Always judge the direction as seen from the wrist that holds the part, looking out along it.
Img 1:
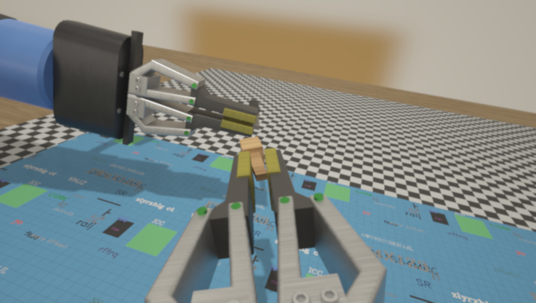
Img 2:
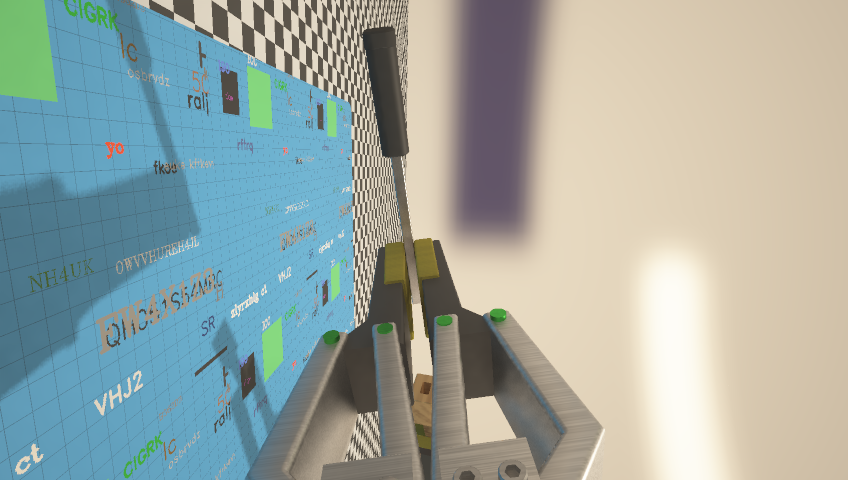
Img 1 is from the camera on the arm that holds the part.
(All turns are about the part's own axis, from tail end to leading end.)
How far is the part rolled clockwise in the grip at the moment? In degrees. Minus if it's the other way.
0
